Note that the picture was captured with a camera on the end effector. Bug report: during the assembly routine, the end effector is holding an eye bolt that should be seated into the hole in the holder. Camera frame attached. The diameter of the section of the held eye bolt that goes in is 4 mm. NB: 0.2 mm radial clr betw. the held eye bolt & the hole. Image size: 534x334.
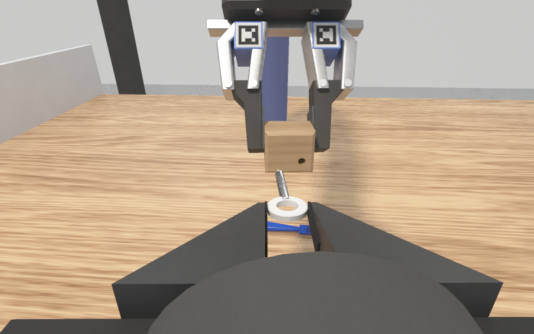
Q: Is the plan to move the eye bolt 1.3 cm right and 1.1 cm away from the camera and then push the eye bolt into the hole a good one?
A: No. Swing the eye bolt's back end 2° left, pivoting on its tip. Then make that move, and guide it straight in.
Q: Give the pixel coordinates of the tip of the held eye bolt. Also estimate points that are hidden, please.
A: (279, 173)
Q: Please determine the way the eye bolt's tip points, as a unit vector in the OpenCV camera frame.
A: [-0.06, -0.37, 0.93]
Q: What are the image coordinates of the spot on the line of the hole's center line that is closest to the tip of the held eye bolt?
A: (310, 186)
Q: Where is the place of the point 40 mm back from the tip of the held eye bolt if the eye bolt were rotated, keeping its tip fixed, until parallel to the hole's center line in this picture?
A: (285, 220)
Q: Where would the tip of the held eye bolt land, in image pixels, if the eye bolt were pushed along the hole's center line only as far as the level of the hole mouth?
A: (275, 149)
